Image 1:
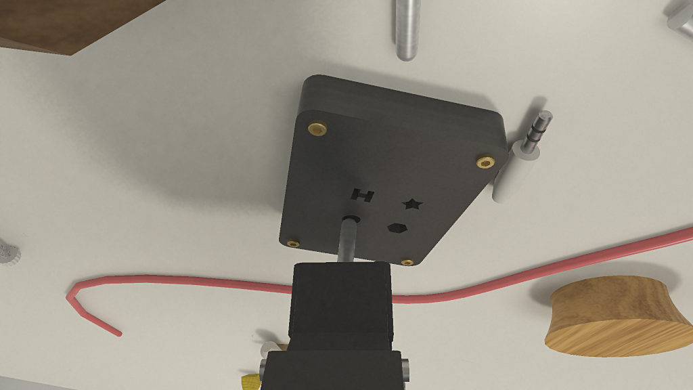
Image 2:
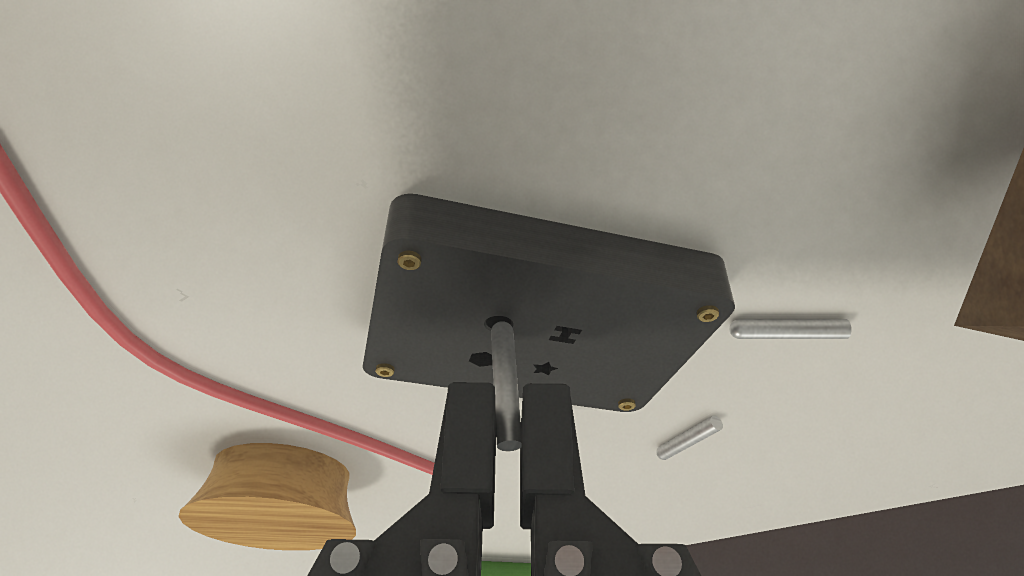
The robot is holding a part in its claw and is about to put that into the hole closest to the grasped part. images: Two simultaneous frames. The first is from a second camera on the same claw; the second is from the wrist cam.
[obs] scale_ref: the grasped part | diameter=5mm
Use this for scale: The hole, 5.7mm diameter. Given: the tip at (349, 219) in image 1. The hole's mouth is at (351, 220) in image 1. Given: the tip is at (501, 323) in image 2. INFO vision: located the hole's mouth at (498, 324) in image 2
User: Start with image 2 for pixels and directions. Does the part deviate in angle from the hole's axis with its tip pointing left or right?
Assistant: Left
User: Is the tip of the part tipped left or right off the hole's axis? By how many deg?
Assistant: Left, 4°
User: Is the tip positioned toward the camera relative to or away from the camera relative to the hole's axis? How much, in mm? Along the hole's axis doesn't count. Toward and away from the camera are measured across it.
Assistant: Toward, 0.6 mm
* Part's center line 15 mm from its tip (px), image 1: (345, 260)
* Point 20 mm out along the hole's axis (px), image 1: (346, 277)
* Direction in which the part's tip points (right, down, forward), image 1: [0.09, -0.79, 0.61]
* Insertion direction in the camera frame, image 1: [0.08, -0.83, 0.55]
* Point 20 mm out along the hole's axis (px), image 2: (496, 406)
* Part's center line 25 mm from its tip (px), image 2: (508, 428)
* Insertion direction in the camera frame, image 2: [0.01, -0.79, 0.61]
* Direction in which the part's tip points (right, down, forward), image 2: [-0.07, -0.79, 0.61]
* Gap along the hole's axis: 0.2 mm
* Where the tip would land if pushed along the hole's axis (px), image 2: (501, 322)
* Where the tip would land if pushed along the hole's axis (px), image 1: (349, 219)
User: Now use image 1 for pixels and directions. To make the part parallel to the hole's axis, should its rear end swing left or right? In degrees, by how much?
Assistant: Right, 1°
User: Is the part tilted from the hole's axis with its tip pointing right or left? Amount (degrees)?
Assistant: Right, 1°
